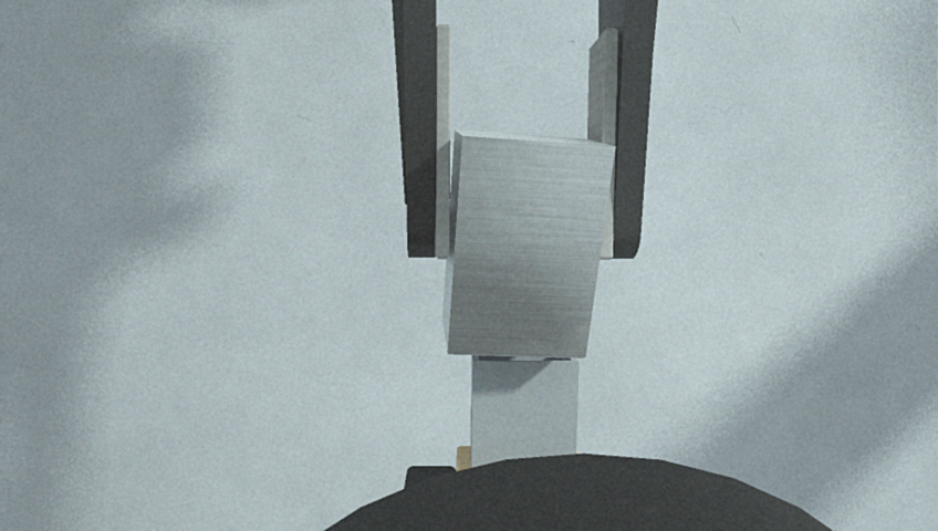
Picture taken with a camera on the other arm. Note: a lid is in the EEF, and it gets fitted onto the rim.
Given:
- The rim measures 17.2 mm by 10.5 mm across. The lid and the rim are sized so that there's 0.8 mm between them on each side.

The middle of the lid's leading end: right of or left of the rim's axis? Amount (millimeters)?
left, 2.2 mm
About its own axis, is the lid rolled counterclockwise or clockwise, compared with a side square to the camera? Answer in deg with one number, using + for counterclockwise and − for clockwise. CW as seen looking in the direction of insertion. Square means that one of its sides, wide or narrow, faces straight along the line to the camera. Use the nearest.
+12
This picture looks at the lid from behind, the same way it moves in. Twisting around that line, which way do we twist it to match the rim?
Clockwise.
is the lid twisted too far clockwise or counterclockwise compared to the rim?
counterclockwise
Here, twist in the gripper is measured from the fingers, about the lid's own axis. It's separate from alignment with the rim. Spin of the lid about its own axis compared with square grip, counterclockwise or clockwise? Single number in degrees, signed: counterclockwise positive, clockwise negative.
+3
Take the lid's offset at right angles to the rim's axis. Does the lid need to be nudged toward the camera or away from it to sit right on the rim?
Away from it
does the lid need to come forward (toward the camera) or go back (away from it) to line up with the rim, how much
back, 4.9 mm
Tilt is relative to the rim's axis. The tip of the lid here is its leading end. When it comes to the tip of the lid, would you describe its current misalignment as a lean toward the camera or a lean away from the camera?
Away
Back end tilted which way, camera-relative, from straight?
Toward the camera.
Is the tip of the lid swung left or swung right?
It's swung left.
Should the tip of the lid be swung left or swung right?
It should be swung right.
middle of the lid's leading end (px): (509, 338)
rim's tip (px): (522, 353)
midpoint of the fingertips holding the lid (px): (520, 257)
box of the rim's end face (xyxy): [471, 345, 579, 361]
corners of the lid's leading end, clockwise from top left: (442, 319), (562, 323), (585, 359), (447, 355)
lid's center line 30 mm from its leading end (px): (528, 150)
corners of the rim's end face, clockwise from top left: (471, 345), (567, 345), (579, 361), (472, 361)
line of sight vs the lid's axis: 67 degrees
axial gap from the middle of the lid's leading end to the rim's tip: 3.7 mm
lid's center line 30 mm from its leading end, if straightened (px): (512, 149)
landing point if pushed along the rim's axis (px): (509, 360)
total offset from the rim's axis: 5.4 mm
